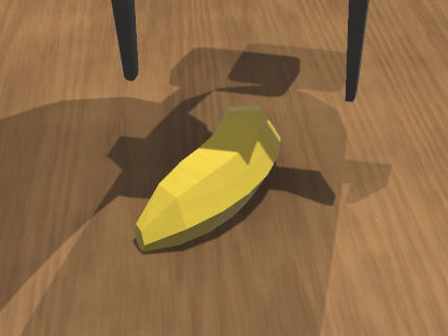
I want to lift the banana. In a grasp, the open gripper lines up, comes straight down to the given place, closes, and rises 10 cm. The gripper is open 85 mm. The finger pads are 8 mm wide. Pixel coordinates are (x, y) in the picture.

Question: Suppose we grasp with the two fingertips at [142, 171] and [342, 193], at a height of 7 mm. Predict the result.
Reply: It's held firmly, and lifts cleanly.
